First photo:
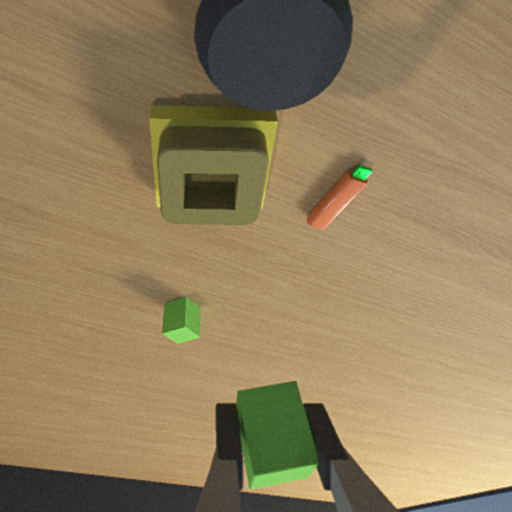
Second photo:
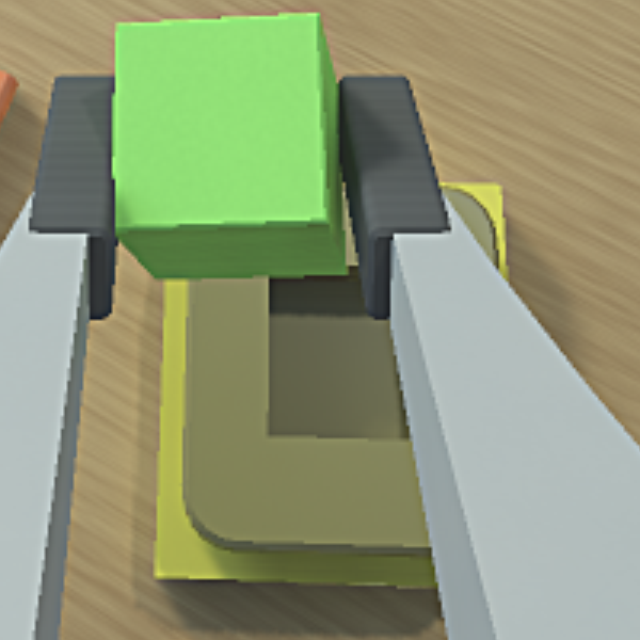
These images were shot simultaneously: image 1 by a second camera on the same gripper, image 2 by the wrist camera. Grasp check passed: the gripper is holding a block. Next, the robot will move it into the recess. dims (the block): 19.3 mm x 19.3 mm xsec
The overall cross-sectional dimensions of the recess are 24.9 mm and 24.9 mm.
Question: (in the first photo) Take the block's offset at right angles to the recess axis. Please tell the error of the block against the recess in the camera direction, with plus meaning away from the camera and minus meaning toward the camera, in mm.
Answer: +5.1 mm

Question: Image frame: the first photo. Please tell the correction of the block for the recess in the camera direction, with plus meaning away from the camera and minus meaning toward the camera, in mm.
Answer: -5.1 mm

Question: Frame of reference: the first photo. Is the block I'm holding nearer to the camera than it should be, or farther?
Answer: It's farther than it should be.

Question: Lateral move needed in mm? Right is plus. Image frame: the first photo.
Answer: -17.8 mm

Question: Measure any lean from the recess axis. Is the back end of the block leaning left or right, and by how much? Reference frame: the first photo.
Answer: Right, 9°

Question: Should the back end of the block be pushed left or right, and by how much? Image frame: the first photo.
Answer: Left, 9°

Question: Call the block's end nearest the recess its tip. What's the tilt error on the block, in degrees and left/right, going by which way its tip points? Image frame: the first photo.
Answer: 9° left
